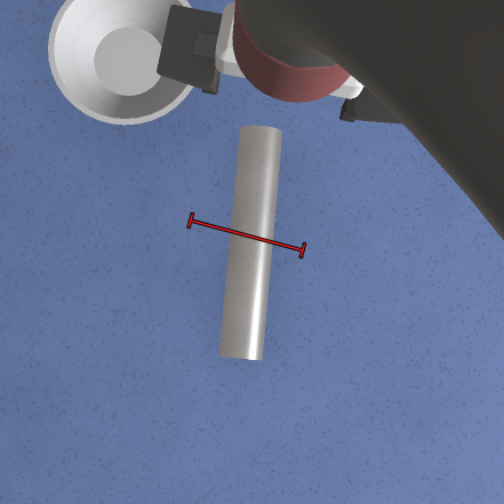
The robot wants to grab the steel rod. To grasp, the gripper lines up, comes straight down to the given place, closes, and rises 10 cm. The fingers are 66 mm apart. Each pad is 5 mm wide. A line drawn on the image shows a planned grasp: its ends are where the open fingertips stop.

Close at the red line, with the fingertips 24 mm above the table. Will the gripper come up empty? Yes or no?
Yes
